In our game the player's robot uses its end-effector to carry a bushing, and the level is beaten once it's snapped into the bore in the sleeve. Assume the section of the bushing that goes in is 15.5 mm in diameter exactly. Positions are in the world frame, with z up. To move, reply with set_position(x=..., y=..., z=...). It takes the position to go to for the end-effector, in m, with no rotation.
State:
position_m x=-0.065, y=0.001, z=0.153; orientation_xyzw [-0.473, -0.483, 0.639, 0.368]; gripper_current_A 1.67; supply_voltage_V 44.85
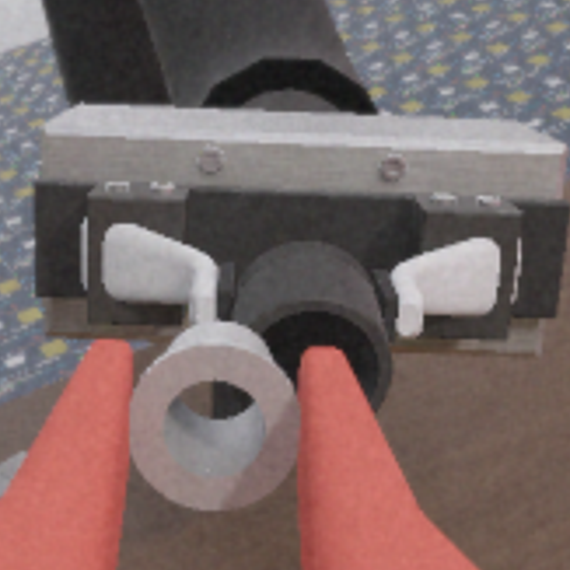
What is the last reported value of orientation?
[-0.473, -0.483, 0.639, 0.368]
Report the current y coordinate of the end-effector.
0.001 m
